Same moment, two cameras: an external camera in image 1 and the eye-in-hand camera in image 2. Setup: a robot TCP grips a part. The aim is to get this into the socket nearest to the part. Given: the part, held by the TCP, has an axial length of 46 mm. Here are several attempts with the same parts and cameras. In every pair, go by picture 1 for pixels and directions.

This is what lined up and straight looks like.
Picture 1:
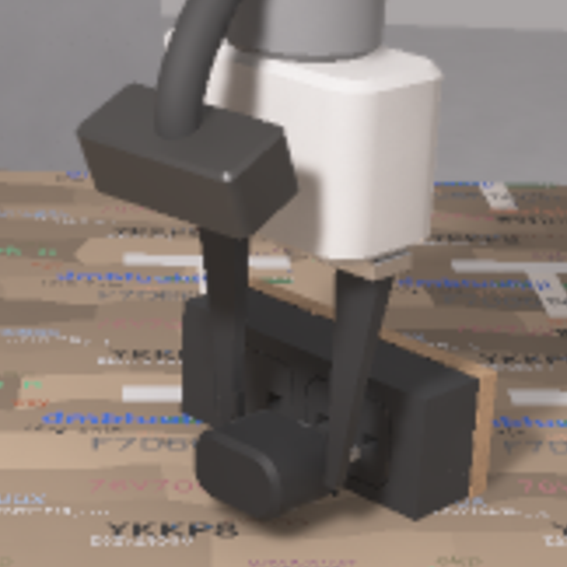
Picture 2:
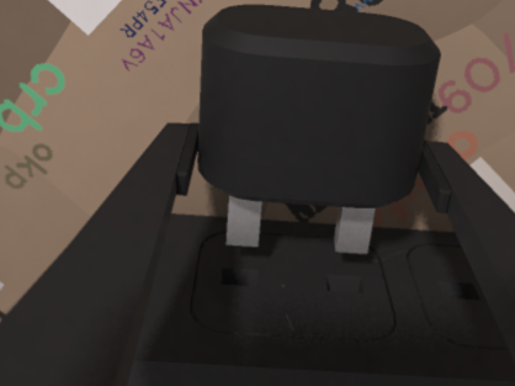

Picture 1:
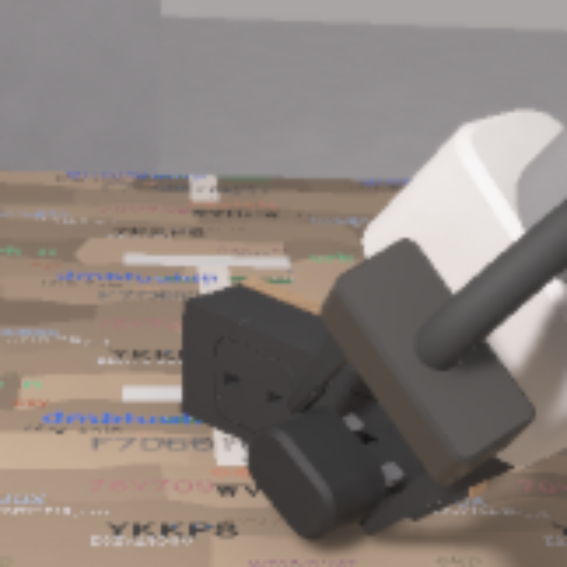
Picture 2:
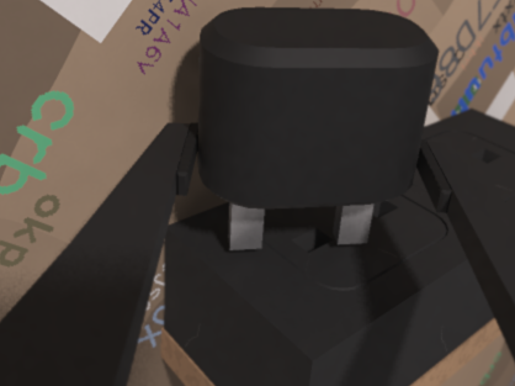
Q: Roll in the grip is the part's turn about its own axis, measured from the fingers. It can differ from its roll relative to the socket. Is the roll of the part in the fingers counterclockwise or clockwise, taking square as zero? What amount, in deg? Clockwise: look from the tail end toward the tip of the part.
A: counterclockwise, 9.1°
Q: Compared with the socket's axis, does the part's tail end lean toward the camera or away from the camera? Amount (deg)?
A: toward, 2.4°
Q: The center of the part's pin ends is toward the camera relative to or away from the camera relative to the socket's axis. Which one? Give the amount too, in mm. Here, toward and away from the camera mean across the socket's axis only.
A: toward, 13.6 mm
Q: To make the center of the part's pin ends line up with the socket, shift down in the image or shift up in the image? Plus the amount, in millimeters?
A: up, 8.8 mm
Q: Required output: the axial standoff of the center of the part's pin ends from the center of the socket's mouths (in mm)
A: 2.1 mm

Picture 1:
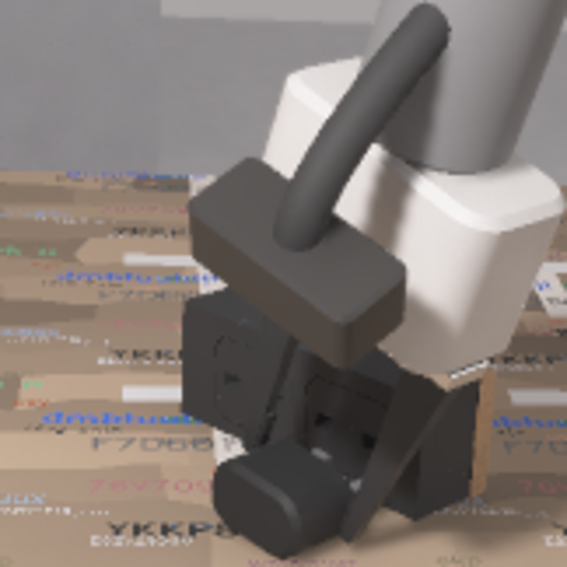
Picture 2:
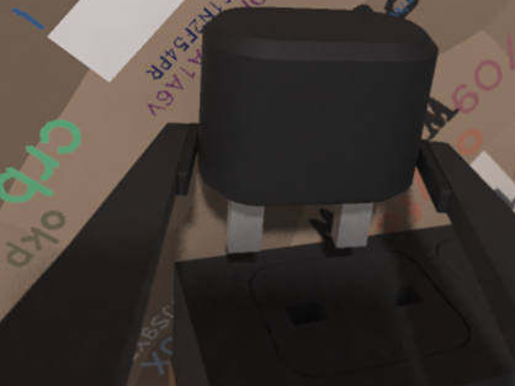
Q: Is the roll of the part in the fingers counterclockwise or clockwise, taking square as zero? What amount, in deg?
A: counterclockwise, 10.5°
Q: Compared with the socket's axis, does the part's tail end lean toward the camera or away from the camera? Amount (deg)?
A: 0.0°
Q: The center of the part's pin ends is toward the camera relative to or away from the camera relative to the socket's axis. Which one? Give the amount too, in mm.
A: toward, 5.5 mm
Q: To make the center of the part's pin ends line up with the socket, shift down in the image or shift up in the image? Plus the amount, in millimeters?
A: up, 12.6 mm
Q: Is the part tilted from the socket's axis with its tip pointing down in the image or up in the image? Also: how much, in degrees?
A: 0.0°
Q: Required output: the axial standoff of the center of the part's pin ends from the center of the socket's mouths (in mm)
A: 11.6 mm

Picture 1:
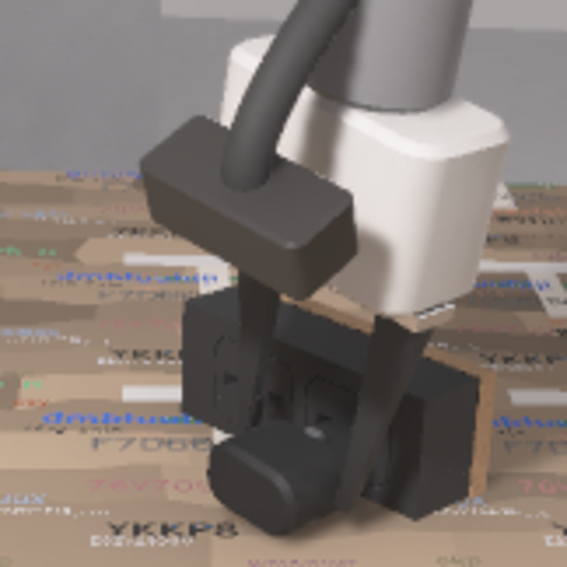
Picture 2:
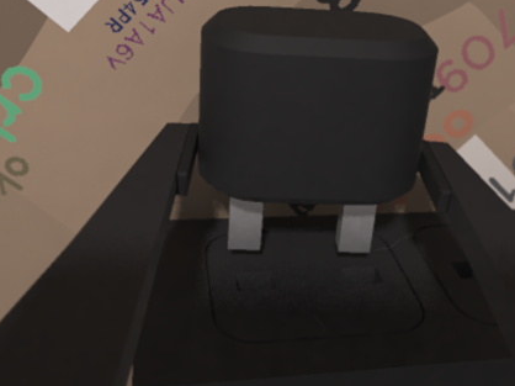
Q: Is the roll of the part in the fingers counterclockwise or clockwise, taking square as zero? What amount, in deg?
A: counterclockwise, 2.7°
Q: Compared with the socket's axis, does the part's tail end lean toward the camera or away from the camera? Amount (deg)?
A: away, 0.6°
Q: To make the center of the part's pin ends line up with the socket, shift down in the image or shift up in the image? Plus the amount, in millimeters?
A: up, 4.5 mm
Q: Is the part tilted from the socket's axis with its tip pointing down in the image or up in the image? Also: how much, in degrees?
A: up, 1.9°
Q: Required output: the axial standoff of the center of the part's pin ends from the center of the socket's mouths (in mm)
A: 4.5 mm

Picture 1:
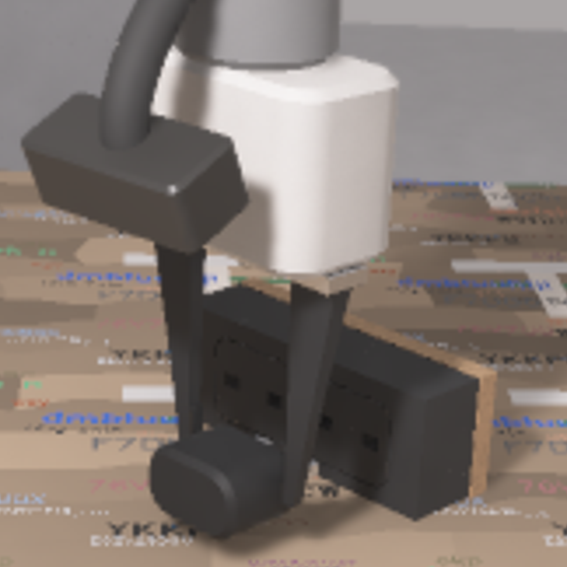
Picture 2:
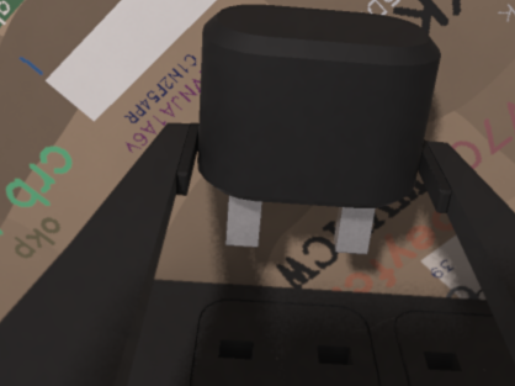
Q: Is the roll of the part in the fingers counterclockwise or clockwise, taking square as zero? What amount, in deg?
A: 0.0°
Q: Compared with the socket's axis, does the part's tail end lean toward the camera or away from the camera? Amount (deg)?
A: 0.0°
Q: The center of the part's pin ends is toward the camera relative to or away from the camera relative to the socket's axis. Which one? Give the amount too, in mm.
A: toward, 0.6 mm
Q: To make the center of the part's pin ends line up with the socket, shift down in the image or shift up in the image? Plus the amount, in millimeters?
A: down, 0.1 mm
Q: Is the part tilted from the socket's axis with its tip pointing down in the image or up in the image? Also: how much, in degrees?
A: 0.0°
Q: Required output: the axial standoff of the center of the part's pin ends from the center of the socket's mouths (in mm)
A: 29.1 mm
